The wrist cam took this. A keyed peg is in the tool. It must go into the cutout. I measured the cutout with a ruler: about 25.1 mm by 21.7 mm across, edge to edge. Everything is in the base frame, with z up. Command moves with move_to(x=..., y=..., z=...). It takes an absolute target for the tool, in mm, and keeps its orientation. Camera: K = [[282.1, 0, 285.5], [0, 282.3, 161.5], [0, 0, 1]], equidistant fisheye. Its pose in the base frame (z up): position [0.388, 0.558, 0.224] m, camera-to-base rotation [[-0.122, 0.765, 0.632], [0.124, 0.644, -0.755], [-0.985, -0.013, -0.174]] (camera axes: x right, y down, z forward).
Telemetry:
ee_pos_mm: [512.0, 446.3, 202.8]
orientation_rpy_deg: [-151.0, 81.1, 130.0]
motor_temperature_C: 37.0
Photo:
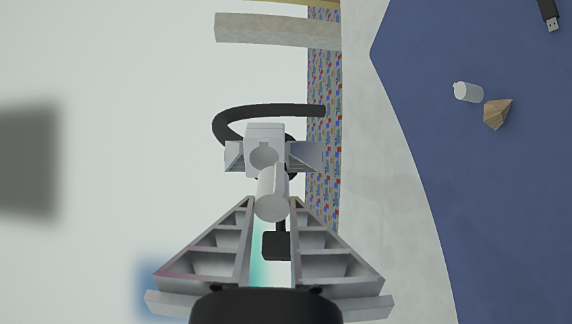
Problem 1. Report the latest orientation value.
[-151.0, 81.1, 130.0]
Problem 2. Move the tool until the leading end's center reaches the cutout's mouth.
move_to(x=512.4, y=424.3, z=207.3)
